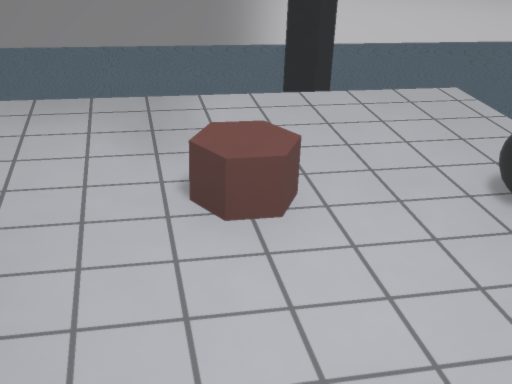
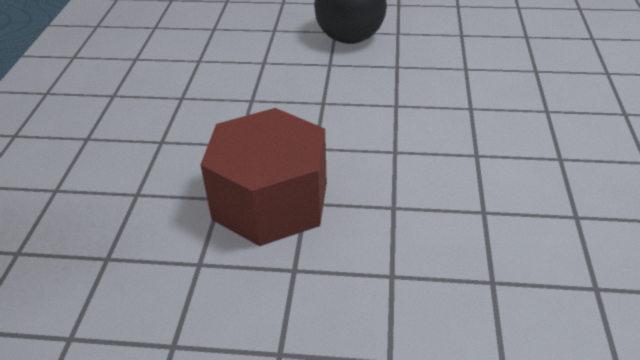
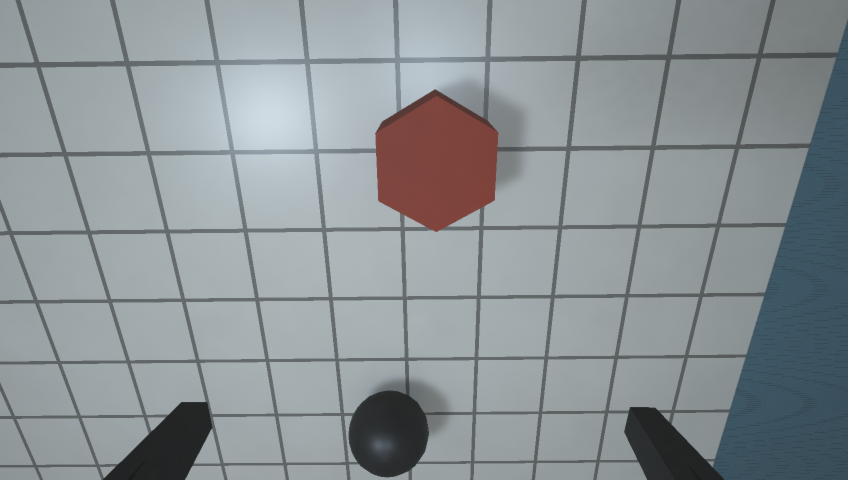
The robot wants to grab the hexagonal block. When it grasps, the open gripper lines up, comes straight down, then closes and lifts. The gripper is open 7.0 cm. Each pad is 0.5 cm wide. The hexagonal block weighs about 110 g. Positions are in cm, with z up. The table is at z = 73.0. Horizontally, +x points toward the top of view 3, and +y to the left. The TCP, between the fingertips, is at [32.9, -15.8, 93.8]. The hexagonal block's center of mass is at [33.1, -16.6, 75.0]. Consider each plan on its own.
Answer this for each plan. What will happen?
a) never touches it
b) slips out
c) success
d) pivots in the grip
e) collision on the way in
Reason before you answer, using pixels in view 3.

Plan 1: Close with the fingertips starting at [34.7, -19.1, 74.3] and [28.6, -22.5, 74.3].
Open fingertips: [483, 126] and [535, 232]
Their height above the table: 1.3 cm
Way in: a finger hits the hexagonal block at [485, 137].
Answer: e

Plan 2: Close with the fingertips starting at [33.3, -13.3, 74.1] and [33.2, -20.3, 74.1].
Open fingertips: [377, 151] and [503, 153]
Their height above the table: 1.1 cm
Way in: clear.
The fingers overlap it by 2.9 cm from their tips.
Width at the pads: 5.9 cm
Once gripped, the pads press on it head-on.
Weight: about 110 g
Center of mass: [435, 159], 0.2 cm horizontally from the middle of where it's gripped
The pads can hold that.
Answer: c

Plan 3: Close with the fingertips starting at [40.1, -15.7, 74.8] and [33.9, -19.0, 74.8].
Open fingertips: [419, 16] and [482, 143]
Their height above the table: 1.8 cm
Way in: a finger hits the hexagonal block at [492, 148].
Answer: e

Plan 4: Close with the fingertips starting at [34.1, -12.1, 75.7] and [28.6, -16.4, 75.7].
Open fingertips: [349, 142] and [431, 241]
Their height above the table: 2.7 cm
Way in: clear.
The fingers overlap it by 1.3 cm from their tips.
They meet a corner or a slope.
That's too steep for friction to hold.
Answer: b

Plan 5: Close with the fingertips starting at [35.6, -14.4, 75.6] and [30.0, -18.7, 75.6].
Open fingertips: [394, 113] and [474, 216]
Their height above the table: 2.6 cm
Way in: clear.
The fingers overlap it by 1.4 cm from their tips.
Width at the pads: 6.0 cm
Once gripped, the pads press on it about 5° from head-on.
Weight: about 110 g
Center of mass: [435, 159], 0.2 cm horizontally from the middle of where it's gripped
The pads can hold that.
Answer: c
